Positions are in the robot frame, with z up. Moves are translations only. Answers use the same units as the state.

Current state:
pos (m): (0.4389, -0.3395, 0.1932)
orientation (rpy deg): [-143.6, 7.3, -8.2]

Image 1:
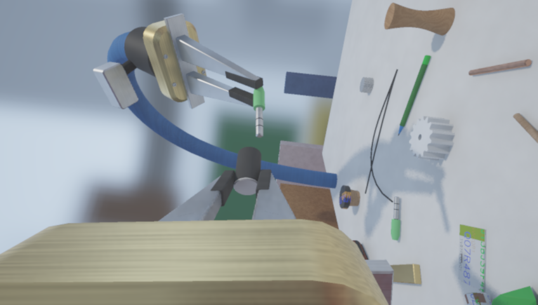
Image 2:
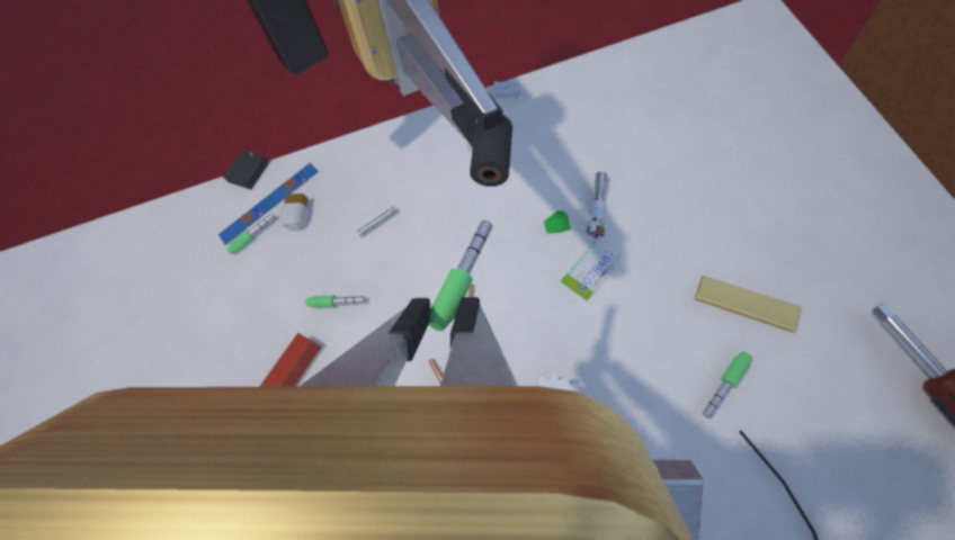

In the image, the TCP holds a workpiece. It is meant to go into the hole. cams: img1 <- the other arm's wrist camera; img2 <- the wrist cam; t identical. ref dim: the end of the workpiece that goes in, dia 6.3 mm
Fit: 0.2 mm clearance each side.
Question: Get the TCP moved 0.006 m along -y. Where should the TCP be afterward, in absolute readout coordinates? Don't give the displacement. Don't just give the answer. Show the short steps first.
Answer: Now at (0.4389, -0.3395, 0.1932)
Move by (0.0000, -0.0060, 0.0000)
x: 0.4389 + 0.0000 = 0.4389
y: -0.3395 - 0.0060 = -0.3455
z: 0.1932 + 0.0000 = 0.1932
=> (0.4389, -0.3455, 0.1932)
